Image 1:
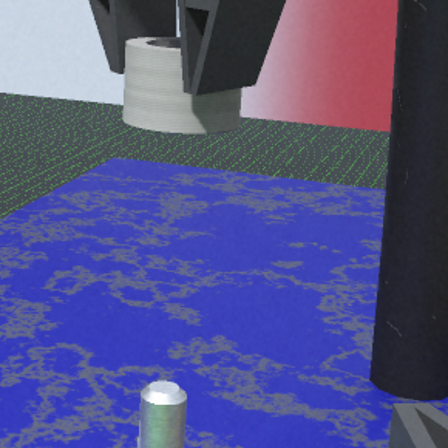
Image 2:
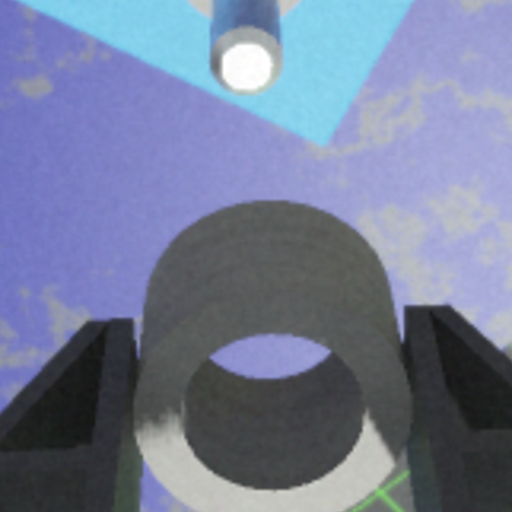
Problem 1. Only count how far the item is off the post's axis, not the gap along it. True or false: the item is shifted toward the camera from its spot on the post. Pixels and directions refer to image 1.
True
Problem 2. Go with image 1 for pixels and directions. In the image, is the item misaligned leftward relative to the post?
No
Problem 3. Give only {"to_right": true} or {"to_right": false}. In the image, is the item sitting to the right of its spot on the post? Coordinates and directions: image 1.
{"to_right": true}
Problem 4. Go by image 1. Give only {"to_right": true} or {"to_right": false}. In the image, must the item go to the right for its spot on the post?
{"to_right": false}
